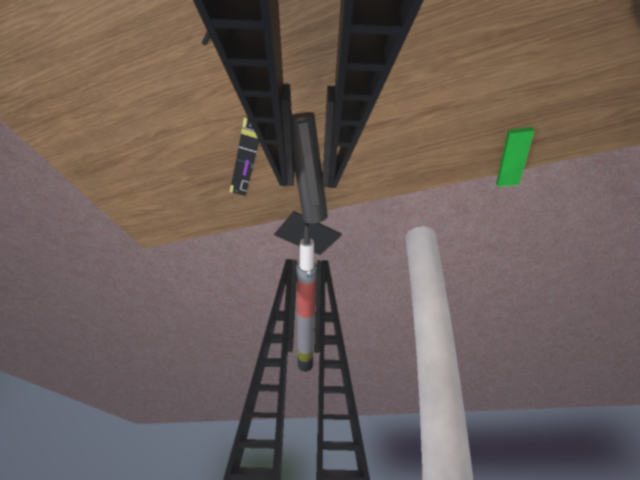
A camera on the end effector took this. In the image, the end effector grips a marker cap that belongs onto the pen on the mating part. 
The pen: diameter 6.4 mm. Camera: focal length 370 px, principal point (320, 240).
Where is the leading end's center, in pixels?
(315, 218)
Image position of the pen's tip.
(307, 224)
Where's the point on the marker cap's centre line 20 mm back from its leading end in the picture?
(308, 171)
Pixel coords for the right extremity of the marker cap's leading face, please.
(328, 216)
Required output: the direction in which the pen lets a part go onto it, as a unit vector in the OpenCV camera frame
[-0.03, 0.75, 0.66]
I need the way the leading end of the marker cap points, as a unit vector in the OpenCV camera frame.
[0.13, 0.87, 0.48]
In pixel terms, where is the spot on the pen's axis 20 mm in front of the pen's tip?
(307, 183)
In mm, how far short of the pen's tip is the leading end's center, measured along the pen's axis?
2.6 mm
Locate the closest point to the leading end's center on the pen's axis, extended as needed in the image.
(307, 219)
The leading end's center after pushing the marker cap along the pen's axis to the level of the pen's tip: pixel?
(315, 223)
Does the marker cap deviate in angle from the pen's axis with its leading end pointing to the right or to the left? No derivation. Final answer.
right
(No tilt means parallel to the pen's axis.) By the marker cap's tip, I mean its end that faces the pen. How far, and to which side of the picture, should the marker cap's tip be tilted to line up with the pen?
9° to the left
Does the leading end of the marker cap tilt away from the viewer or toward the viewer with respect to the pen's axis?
toward
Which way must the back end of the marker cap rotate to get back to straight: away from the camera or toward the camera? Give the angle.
Toward the camera, 13°
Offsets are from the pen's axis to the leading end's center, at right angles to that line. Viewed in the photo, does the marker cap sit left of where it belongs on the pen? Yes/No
No
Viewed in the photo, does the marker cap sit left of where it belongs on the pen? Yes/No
No
